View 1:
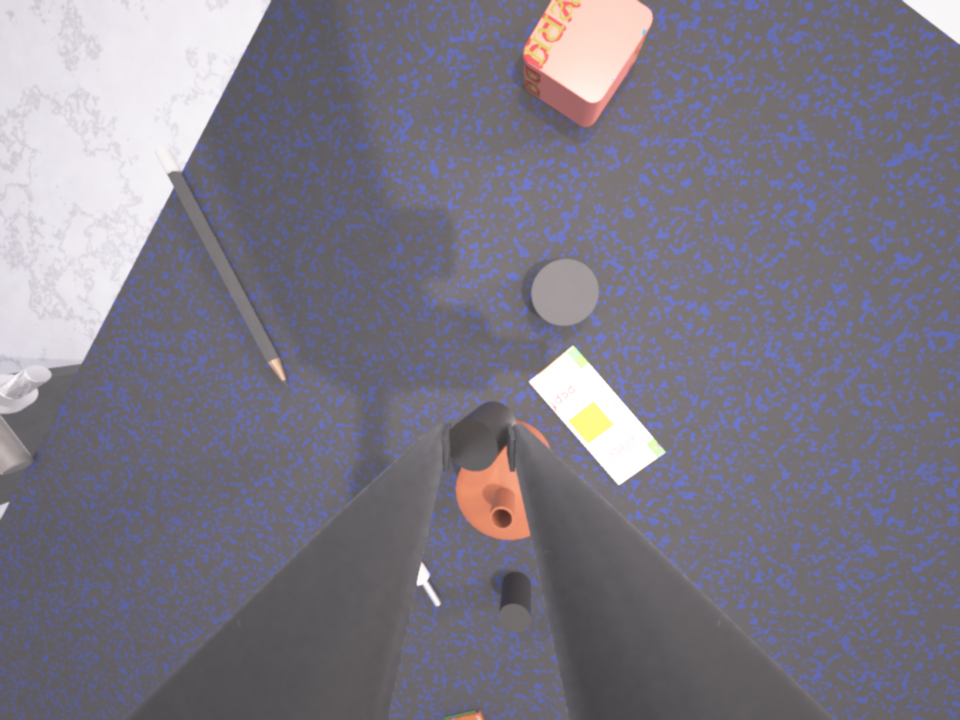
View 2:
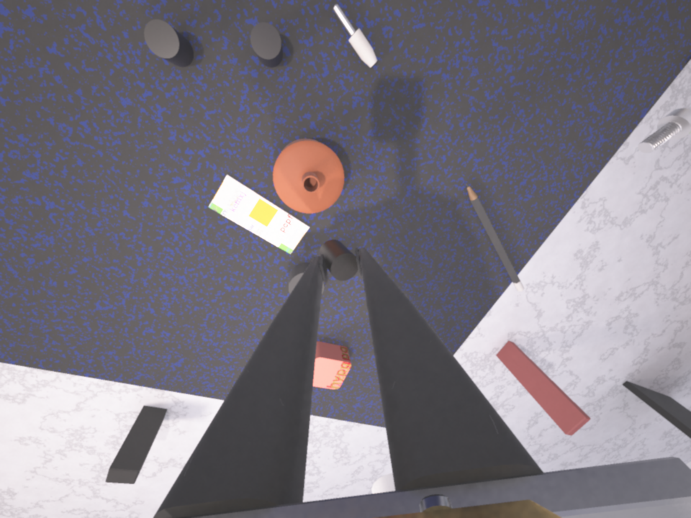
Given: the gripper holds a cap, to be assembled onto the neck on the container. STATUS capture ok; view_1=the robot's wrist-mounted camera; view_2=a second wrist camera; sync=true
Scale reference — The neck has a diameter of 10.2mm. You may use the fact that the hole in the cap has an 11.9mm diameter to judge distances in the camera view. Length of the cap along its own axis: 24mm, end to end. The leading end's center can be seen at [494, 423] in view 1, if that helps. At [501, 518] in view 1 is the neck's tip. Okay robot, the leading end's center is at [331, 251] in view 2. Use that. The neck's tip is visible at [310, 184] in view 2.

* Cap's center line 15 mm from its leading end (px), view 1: [481, 436]
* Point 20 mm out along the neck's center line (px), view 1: [497, 551]
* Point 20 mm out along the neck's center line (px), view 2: [312, 191]
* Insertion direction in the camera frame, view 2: [-0.16, -0.42, 0.89]
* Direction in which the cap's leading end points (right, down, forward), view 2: [-0.35, -0.38, 0.86]
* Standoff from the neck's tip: 6.7 mm
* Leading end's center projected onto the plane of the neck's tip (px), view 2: [330, 247]
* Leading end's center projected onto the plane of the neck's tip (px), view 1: [496, 417]
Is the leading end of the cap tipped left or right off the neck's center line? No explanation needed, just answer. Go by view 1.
Right
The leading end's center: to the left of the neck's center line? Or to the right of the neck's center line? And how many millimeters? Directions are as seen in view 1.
9.8 mm left
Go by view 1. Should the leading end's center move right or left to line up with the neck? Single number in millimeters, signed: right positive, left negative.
9.8
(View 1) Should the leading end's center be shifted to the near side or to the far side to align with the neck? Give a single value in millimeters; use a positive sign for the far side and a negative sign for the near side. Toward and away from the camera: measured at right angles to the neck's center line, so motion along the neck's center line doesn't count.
40.6
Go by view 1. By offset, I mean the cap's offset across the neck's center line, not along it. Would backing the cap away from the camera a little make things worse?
No
